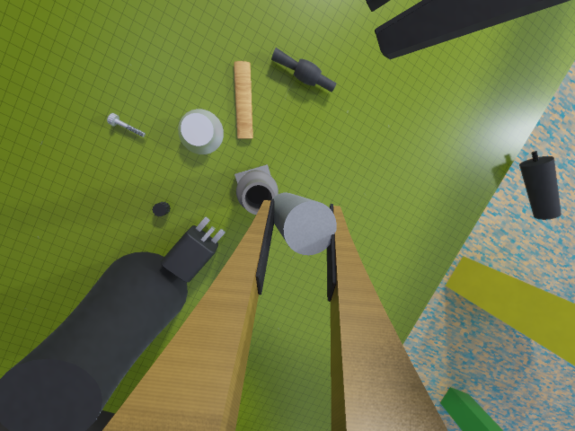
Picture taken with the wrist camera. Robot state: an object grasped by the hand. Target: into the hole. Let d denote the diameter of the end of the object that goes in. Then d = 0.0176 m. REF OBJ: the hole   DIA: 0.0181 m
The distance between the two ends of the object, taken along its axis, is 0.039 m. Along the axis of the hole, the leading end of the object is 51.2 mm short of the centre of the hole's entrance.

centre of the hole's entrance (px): (258, 198)
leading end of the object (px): (285, 209)
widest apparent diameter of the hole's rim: 27 px
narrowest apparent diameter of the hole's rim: 27 px
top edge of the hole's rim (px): (258, 185)
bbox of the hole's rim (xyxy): [245, 185, 272, 211]
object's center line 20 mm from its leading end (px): (296, 217)
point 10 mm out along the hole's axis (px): (259, 200)
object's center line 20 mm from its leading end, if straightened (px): (291, 217)
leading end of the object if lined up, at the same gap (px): (261, 212)
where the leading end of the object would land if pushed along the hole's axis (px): (275, 197)
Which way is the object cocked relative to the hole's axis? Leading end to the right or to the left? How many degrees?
left, 6 deg
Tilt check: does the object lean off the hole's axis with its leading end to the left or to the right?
left
